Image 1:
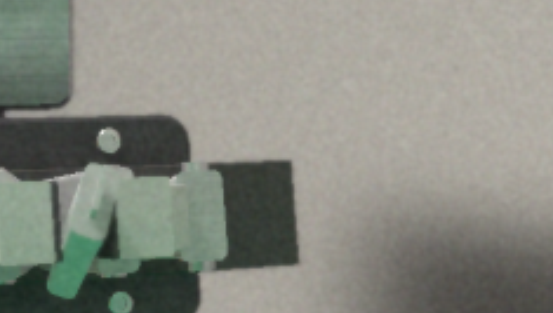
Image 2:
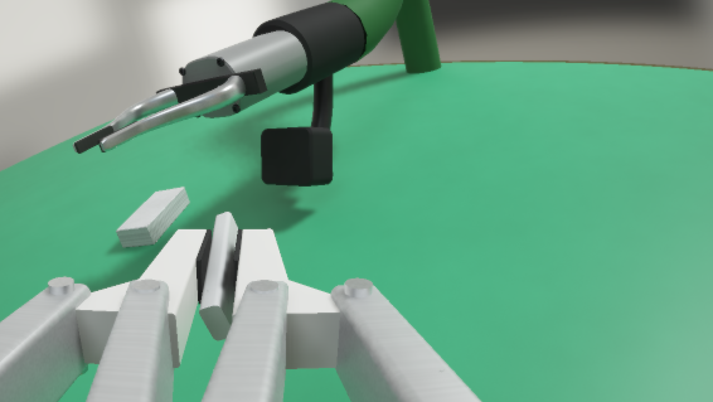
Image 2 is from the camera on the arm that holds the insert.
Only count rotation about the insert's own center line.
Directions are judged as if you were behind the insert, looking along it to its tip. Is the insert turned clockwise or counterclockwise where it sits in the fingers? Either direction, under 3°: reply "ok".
counterclockwise
